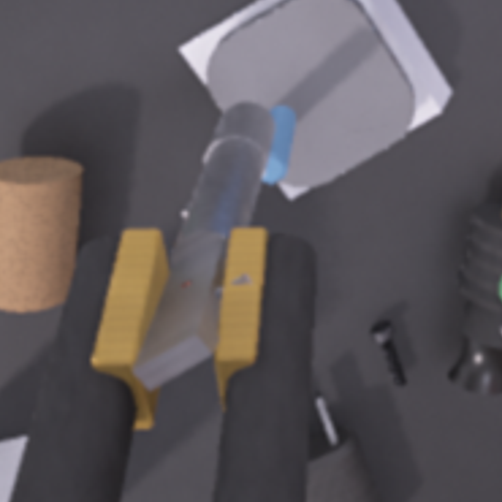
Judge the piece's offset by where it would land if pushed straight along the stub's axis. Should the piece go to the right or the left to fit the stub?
It should go to the right.

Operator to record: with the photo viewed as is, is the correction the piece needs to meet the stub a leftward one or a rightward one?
Rightward

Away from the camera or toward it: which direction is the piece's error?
Toward the camera.

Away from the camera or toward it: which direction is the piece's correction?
Away from the camera.
